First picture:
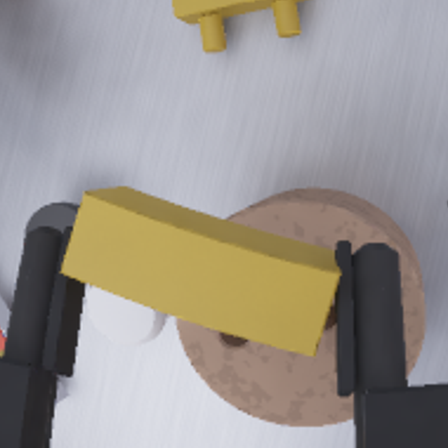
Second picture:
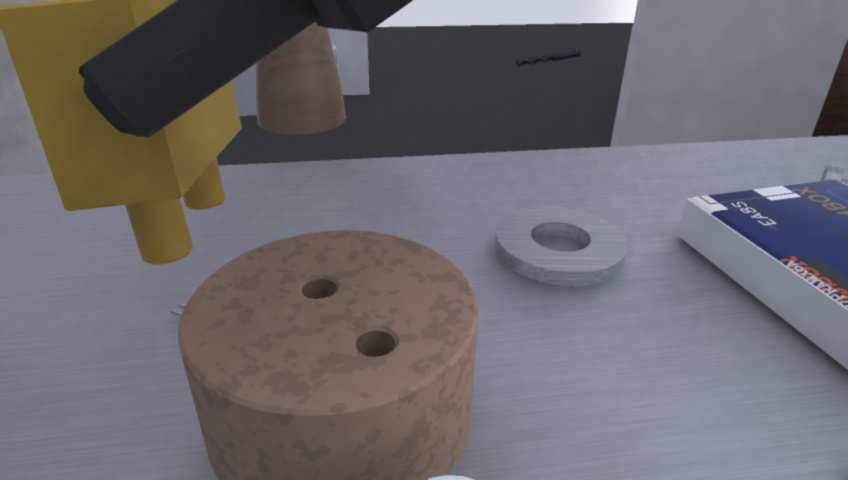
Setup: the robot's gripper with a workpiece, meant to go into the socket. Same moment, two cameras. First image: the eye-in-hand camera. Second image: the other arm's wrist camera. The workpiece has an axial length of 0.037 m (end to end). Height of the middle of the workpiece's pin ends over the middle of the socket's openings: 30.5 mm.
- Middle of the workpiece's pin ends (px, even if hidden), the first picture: (224, 246)
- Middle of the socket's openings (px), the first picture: (277, 325)
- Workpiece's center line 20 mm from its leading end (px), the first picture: (210, 261)
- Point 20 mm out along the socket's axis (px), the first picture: (260, 349)
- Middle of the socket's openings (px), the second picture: (345, 311)
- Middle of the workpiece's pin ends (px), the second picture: (189, 227)
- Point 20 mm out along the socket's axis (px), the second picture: (340, 235)
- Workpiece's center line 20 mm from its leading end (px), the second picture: (159, 113)
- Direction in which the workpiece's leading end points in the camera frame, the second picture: [0.09, 0.91, 0.40]
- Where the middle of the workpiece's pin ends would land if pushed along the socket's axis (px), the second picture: (218, 357)
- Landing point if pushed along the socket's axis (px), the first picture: (256, 226)
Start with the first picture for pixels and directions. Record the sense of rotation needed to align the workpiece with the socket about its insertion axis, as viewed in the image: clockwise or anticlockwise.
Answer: anticlockwise
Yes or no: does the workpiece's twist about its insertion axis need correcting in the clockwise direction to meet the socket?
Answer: No
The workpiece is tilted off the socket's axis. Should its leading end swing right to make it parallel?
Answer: Yes
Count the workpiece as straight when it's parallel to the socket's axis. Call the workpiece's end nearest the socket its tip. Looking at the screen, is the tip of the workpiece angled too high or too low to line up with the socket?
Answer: Too low
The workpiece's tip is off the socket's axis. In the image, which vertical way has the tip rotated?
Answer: Down
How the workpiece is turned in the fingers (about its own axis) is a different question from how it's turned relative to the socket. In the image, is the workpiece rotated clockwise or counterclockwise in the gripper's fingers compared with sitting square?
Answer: clockwise
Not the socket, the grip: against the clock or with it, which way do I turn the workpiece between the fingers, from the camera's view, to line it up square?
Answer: against
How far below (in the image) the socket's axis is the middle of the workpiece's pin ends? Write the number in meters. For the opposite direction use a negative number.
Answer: -0.028
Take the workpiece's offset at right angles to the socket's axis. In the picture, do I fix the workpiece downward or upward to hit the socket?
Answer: Fix it downward in the picture.
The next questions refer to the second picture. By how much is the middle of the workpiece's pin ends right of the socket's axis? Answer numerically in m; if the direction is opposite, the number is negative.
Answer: -0.027
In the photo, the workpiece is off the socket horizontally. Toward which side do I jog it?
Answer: The right side
